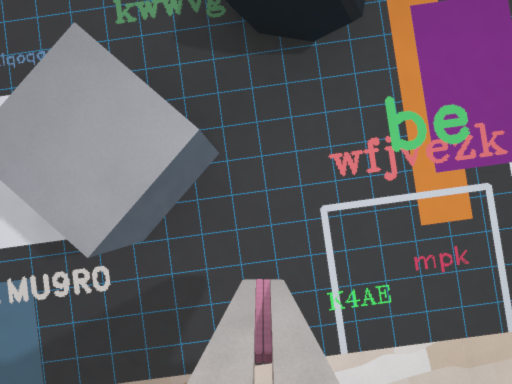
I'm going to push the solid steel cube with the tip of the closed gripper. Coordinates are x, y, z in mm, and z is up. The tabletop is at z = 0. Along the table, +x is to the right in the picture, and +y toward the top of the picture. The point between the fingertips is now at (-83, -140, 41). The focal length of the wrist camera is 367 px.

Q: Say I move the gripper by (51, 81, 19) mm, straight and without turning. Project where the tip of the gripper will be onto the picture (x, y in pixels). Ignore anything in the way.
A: (437, 18)

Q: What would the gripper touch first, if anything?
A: Nothing

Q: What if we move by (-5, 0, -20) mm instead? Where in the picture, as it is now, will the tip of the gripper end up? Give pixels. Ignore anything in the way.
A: (249, 273)

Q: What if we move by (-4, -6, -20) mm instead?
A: (253, 286)

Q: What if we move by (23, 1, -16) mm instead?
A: (322, 271)

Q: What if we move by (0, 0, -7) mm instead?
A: (263, 279)

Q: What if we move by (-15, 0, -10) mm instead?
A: (222, 277)

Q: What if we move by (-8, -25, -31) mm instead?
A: (243, 327)
